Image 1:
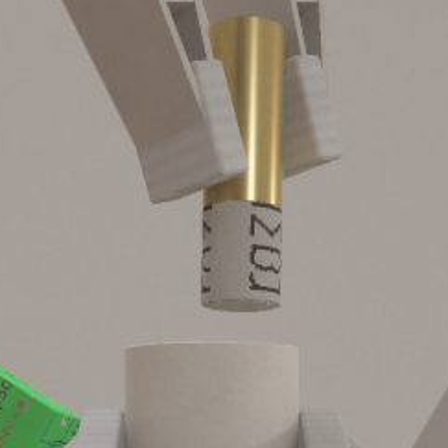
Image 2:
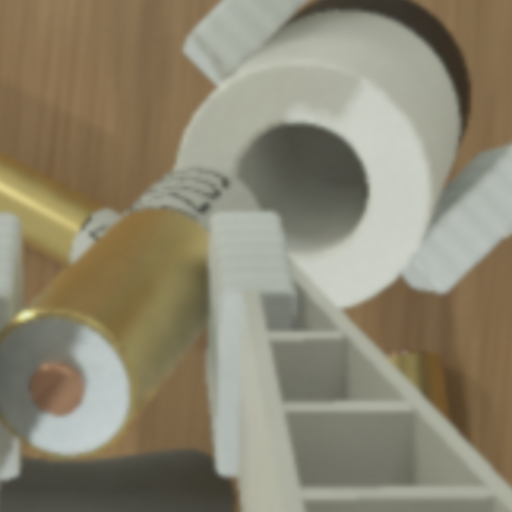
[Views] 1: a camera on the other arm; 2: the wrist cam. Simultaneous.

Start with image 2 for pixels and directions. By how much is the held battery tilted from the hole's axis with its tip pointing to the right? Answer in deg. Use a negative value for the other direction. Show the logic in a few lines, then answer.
Tip at x=203, y=226
50 mm back along its center line: x=59, y=386
If it were straight, that would be at x=78, y=383
The difference has a component of 19.3 px to the left
At about 10.88 px/mm, that's 19.3 / 10.88 = 1.8 mm
Its rear end leans asin(1.8 / 50) = 2° that way, so its tip points to the right
So: 2
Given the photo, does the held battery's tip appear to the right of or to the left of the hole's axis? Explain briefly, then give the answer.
Tip at x=203, y=226, hole at x=300, y=190
Gap along the axis ≈ 8.2 mm
Pushed straight in, it lands at x=218, y=207
Its miss has a component of 81.8 px to the left
Scale that way ≈ 8.49 px/mm
Offset = 81.8 / 8.49 = 9.6 mm
So: Left
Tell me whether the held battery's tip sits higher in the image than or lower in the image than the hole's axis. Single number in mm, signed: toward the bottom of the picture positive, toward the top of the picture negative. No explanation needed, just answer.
2.6
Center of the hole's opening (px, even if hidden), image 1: x=211, y=348
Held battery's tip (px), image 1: x=240, y=306
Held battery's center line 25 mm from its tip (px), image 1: x=242, y=168
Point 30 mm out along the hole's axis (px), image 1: x=211, y=173
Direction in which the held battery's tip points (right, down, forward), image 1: [-0.02, 1.00, -0.01]
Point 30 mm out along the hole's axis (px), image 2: x=249, y=267
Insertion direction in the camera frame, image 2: [0.24, -0.35, 0.90]
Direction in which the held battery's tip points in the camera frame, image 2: [0.27, -0.36, 0.89]
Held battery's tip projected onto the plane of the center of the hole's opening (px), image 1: x=240, y=352
